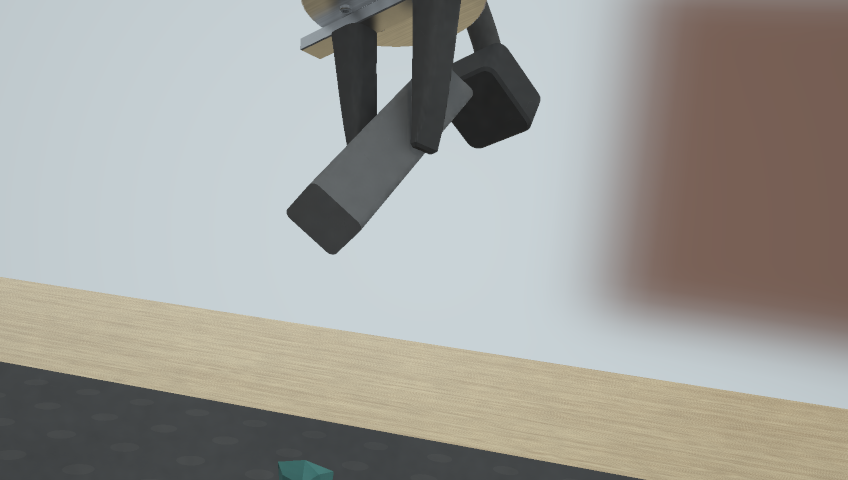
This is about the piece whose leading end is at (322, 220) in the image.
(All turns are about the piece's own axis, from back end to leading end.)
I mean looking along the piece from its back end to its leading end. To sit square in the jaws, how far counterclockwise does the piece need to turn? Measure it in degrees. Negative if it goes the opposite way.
21
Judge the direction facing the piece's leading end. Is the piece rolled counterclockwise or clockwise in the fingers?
Counterclockwise
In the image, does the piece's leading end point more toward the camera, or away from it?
Toward
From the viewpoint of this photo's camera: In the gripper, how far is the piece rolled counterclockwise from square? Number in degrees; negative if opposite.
21
